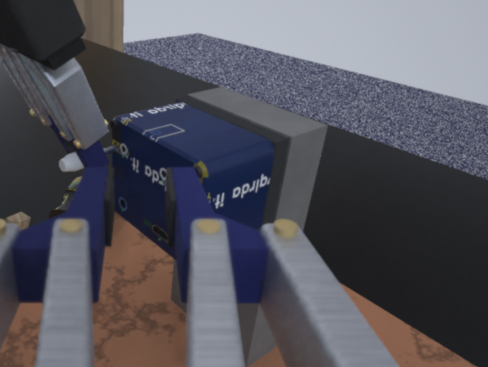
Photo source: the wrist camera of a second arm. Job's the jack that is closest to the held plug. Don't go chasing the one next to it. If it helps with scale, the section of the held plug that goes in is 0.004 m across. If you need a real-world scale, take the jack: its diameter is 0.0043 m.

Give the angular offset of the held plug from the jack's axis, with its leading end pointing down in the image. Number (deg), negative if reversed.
-3

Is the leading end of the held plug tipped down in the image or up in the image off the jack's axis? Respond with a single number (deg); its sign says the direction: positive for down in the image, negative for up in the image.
-3

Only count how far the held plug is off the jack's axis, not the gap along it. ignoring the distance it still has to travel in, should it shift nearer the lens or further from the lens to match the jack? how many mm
nearer the lens, 2.4 mm

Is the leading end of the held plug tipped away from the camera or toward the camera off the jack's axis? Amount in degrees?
away, 5°

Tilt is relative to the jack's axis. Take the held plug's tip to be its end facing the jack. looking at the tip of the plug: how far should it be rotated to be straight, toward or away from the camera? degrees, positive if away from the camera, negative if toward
-5°
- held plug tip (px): (117, 147)
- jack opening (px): (123, 149)
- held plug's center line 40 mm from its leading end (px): (64, 165)
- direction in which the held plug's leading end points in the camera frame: [0.74, -0.29, 0.60]
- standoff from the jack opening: 3.0 mm
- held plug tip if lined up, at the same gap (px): (119, 150)
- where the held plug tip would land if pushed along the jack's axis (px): (121, 146)
